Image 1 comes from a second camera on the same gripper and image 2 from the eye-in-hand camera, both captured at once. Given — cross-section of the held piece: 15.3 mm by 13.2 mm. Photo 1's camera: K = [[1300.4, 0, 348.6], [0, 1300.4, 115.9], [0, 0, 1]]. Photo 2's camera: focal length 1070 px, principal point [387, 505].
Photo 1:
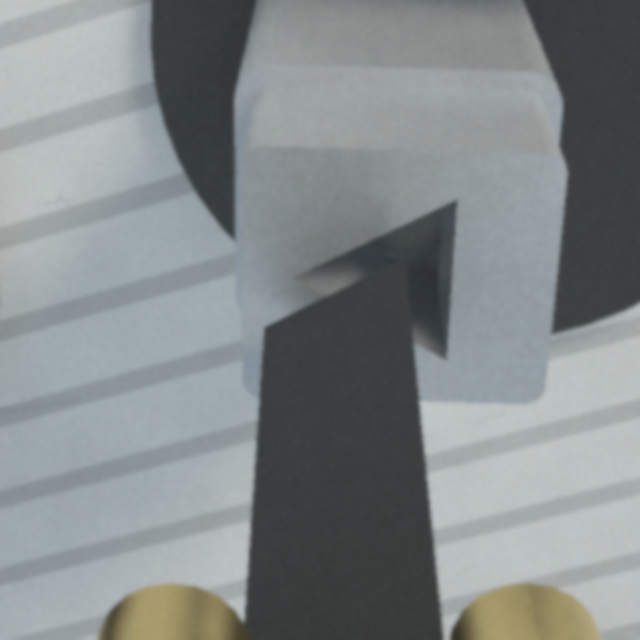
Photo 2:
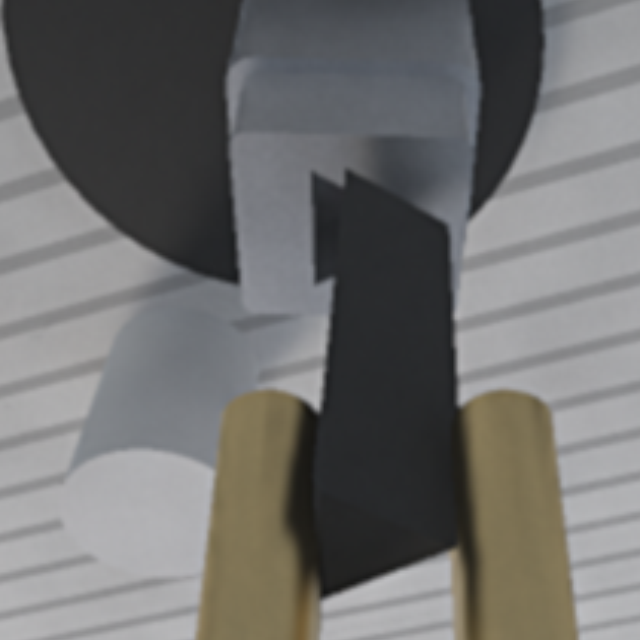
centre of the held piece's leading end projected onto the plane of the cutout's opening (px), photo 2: [381, 211]
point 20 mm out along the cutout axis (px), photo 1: [406, 401]
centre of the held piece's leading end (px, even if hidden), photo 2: [381, 222]
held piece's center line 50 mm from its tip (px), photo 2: [369, 475]

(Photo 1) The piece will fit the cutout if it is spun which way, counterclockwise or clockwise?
clockwise

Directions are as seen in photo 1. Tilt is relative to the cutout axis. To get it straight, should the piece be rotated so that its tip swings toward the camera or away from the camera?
Away from the camera
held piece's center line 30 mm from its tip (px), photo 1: [366, 559]
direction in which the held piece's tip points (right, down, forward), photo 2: [0.02, -0.68, 0.74]
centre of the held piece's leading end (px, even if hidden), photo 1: [356, 322]
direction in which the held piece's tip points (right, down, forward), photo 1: [-0.02, -0.45, 0.89]
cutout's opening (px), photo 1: [398, 280]
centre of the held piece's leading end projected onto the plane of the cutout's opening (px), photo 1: [356, 308]
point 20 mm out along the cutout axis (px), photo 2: [347, 324]

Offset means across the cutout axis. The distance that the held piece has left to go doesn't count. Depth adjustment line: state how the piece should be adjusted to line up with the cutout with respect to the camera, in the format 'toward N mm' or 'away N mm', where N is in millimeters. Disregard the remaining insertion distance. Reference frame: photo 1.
toward 3 mm

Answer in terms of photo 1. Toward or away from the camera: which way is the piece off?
Away from the camera

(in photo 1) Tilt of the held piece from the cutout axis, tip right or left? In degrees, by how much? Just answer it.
left, 1°

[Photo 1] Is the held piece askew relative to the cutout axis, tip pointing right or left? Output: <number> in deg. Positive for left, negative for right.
1
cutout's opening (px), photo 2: [350, 231]
